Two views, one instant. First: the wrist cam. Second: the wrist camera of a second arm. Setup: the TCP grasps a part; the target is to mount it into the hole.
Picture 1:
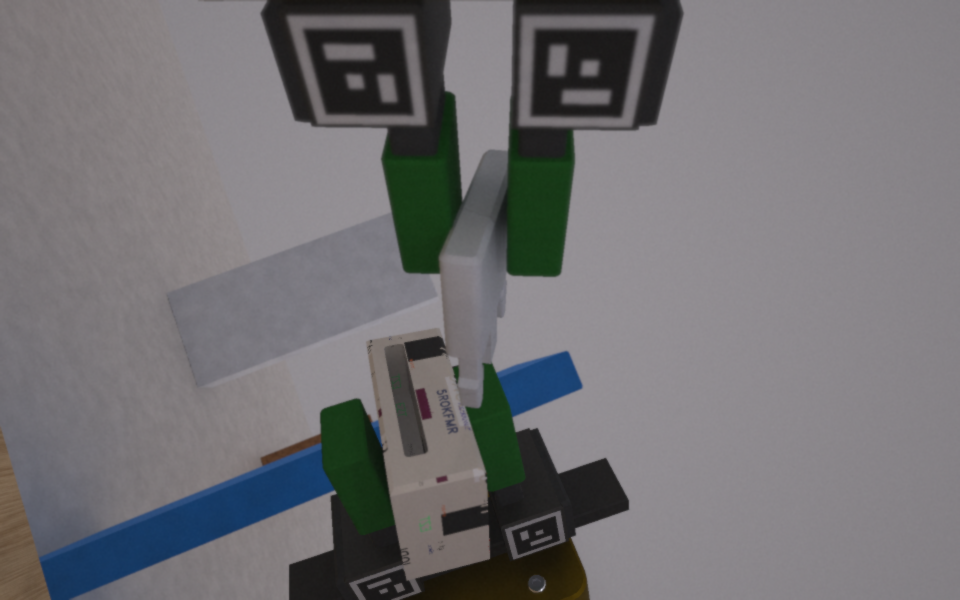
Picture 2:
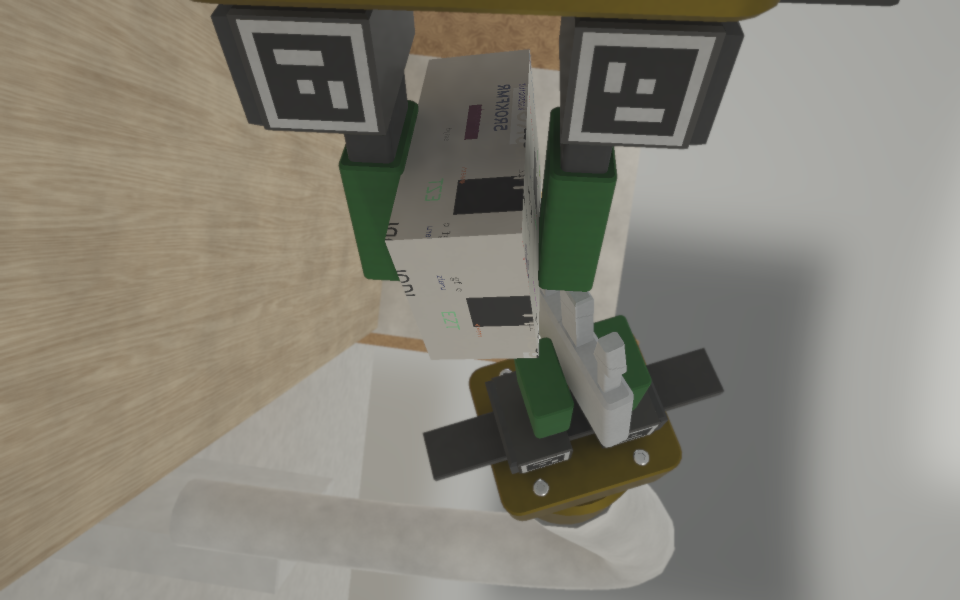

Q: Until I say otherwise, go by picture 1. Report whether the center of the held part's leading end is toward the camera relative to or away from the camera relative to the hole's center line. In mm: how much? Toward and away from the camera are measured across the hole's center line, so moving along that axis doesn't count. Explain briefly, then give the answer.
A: Leading end at (484, 353), hole at (403, 394)
Gap along the axis ≈ 6.9 mm
Pushed straight in, it lands at (485, 375)
Its miss has a component of 11.0 px away from the camera
Scale that way ≈ 3.01 px/mm
Offset = 11.0 / 3.01 = 3.7 mm
Final answer: 3.7 mm away

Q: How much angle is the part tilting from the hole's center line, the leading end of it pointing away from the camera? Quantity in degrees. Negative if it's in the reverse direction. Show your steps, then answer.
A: Leading end at (484, 353)
30 mm back along its center line: (483, 246)
If it were straight, that would be at (480, 240)
The difference has a component of 6.4 px toward the camera
At about 2.61 px/mm, that's 6.4 / 2.61 = 2.5 mm
Its back end leans asin(2.5 / 30) = 5° that way, so its leading end points away from the camera
Final answer: +5

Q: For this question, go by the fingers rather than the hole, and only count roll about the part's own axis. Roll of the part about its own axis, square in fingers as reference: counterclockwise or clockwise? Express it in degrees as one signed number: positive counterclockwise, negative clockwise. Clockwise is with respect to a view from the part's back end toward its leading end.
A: -8

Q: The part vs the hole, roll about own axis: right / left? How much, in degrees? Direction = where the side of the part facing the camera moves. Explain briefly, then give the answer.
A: Across its leading end, its midline runs from (475, 351) to (494, 354)
Matched to the hole, that would run from (475, 354) to (493, 351)
So it's rolled about 26° left
Final answer: 26° left

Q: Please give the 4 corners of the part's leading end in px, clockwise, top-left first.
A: (489, 306), (505, 308), (479, 408), (460, 405)

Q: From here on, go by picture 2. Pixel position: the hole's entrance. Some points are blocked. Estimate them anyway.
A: (477, 267)

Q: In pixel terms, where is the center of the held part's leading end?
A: (576, 289)

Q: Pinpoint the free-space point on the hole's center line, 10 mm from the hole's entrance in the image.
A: (484, 298)

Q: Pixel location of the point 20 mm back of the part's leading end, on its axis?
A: (577, 338)

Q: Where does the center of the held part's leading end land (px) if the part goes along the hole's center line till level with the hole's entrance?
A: (575, 266)

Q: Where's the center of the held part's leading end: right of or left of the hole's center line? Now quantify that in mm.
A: 19.4 mm right

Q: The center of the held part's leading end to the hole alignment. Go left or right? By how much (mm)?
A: 19.4 mm left
